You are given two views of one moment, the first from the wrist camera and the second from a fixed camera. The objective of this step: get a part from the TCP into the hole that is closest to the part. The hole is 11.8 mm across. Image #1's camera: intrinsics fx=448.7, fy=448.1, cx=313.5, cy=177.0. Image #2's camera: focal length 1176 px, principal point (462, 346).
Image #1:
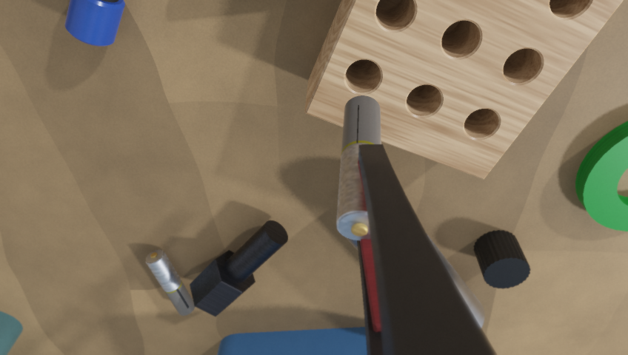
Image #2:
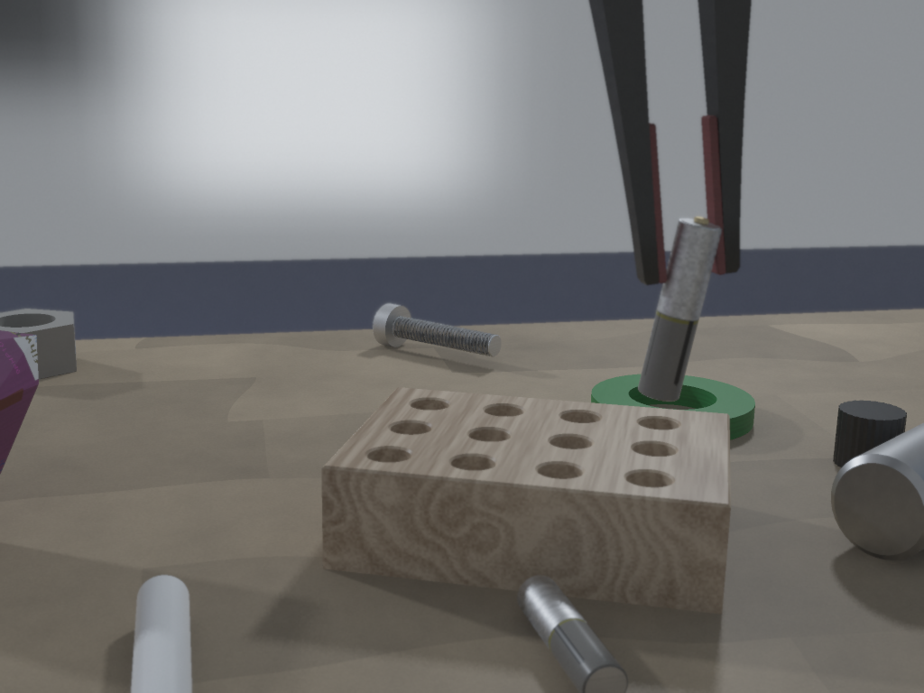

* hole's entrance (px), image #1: (363, 77)
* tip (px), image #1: (362, 109)
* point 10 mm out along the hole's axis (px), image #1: (364, 89)
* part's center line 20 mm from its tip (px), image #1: (361, 155)
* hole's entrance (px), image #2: (649, 478)
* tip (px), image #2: (658, 394)
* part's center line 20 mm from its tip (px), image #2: (676, 318)
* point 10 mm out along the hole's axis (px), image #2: (651, 441)
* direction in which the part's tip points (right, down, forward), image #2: [-0.19, 0.94, 0.28]
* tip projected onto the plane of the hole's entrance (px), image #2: (652, 480)
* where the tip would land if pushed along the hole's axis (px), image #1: (358, 78)
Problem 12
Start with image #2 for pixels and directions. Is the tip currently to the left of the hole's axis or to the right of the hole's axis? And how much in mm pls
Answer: 0.8 mm right
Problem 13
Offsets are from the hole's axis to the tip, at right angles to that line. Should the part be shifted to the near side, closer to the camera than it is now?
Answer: No
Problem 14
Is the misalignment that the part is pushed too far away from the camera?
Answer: No
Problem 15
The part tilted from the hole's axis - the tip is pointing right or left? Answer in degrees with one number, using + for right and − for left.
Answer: -10
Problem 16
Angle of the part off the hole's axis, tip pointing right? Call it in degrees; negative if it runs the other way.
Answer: -10
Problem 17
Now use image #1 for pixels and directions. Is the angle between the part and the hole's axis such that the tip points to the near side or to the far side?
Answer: near side
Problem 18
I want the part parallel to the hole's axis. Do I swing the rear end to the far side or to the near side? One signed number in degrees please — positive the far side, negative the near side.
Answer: -9
